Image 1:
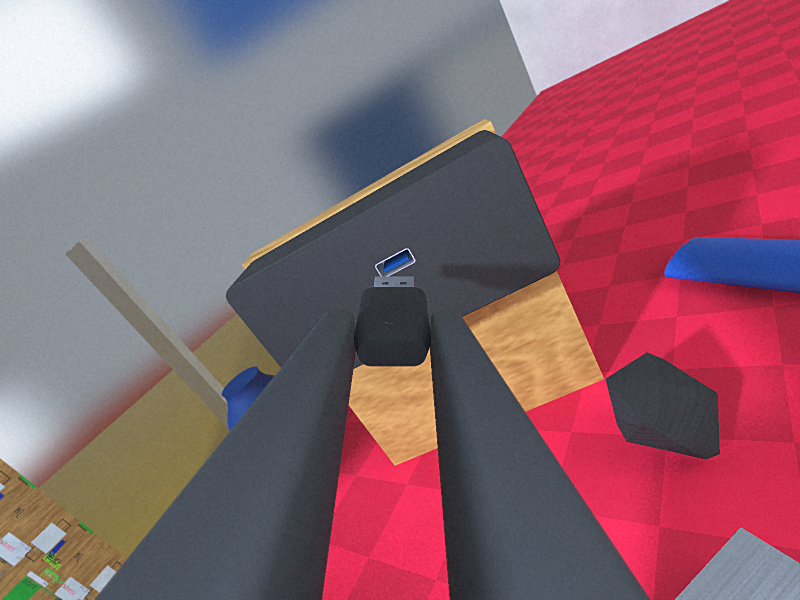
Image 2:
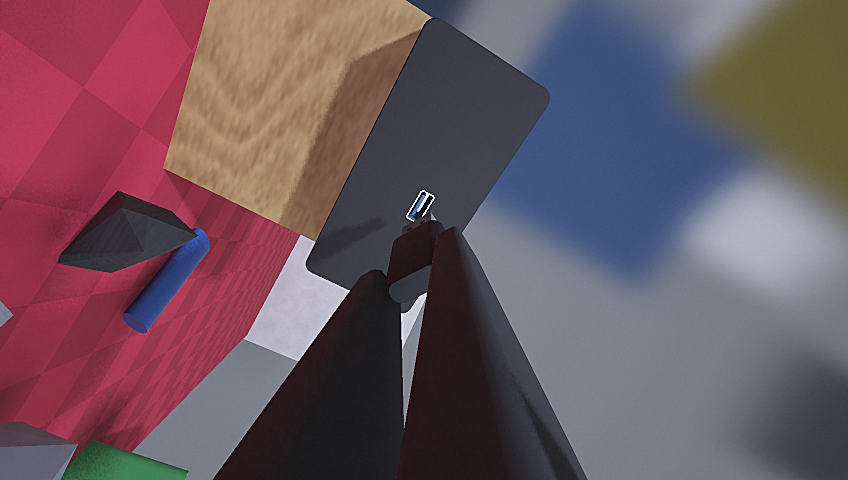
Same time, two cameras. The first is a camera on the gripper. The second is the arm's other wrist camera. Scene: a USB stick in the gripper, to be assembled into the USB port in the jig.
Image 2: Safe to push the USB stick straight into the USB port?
No. Turn the USB stick 29 degrees anticlockwise, as seen from its rear end. Then guide it straight in.
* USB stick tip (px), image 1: (394, 282)
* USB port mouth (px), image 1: (395, 263)
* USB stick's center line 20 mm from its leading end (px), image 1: (393, 312)
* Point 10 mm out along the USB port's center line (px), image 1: (394, 274)
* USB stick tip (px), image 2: (419, 224)
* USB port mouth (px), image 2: (420, 207)
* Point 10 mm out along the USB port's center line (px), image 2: (419, 216)
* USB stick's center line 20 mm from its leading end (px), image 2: (418, 249)
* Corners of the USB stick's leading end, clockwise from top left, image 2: (402, 227), (430, 211), (437, 221), (408, 237)
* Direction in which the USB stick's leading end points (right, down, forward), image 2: [0.01, -0.43, 0.90]
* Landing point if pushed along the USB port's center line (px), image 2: (420, 207)
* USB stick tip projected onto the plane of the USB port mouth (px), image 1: (395, 263)
